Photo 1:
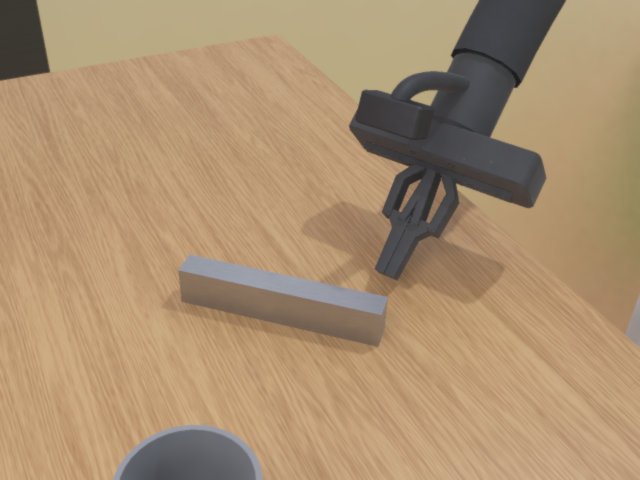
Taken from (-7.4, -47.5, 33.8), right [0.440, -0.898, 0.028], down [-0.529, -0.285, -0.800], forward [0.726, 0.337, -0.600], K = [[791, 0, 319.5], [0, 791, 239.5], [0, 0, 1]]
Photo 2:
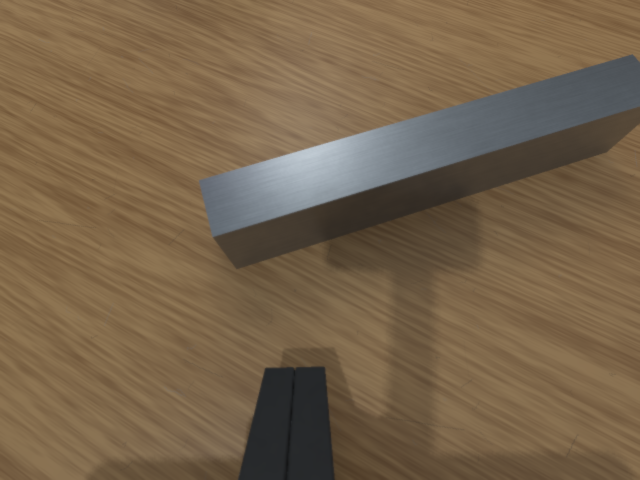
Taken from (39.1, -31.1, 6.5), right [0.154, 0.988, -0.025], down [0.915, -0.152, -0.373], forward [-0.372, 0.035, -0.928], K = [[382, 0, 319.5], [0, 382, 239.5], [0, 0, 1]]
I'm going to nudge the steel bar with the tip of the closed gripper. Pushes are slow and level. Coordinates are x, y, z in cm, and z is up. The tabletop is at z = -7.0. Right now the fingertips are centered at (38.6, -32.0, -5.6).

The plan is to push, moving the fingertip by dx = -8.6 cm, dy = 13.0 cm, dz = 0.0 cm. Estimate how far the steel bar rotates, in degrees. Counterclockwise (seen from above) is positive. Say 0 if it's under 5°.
12

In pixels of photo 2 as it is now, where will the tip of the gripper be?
(595, 96)
